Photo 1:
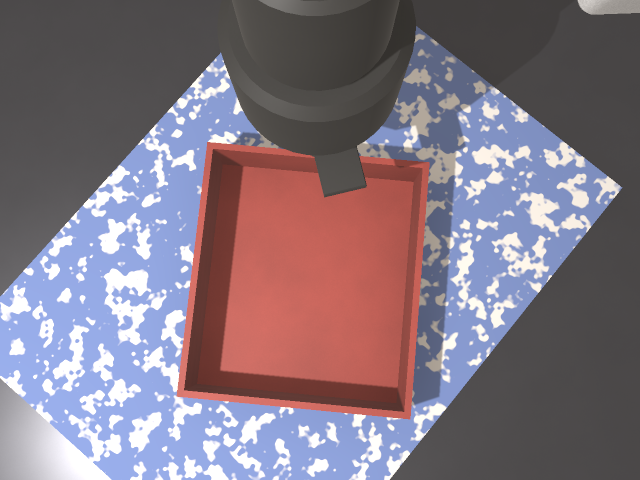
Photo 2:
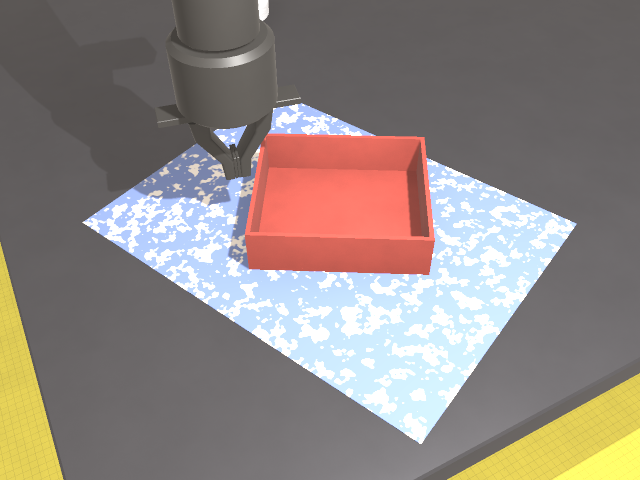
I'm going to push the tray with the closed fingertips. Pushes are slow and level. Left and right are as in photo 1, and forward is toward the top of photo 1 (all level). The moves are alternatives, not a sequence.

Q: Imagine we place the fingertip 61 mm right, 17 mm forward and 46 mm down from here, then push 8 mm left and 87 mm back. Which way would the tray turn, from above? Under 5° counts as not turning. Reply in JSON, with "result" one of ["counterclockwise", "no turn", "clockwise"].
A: {"result": "clockwise"}

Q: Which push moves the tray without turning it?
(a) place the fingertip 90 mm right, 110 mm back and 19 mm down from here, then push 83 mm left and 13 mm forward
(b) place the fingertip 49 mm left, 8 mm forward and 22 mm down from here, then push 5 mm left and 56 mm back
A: (a)

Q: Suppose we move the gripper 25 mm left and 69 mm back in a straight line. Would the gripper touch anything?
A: No.

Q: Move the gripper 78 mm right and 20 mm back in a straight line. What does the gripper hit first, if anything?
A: Nothing

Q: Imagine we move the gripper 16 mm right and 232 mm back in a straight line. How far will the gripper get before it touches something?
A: All the way
